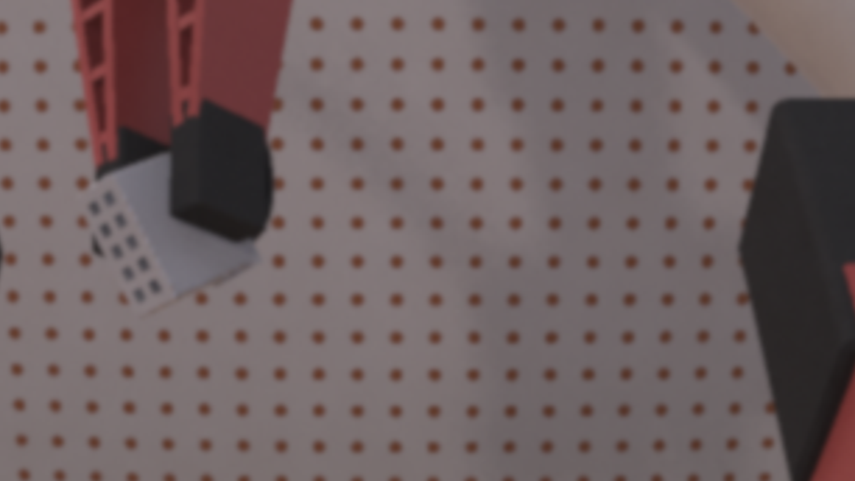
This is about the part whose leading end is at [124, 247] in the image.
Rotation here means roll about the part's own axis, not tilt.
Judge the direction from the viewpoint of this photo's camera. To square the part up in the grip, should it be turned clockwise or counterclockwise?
clockwise
